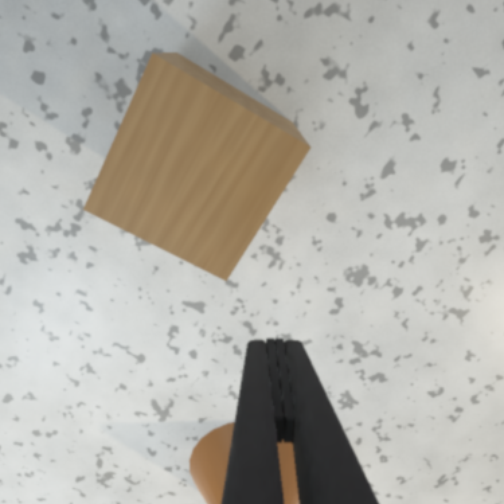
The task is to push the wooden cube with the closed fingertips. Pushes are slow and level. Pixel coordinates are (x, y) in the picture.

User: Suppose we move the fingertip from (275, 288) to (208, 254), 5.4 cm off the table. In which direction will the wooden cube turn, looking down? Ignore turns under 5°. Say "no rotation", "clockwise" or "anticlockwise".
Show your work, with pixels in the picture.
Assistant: In the picture, it goes mostly left.
The center of mass is at (200, 160). Projected to the push's height, it's at (194, 175).
The push's line passes below the center of mass.
Pushing left, below the center of mass, turns it clockwise.
Answer: clockwise
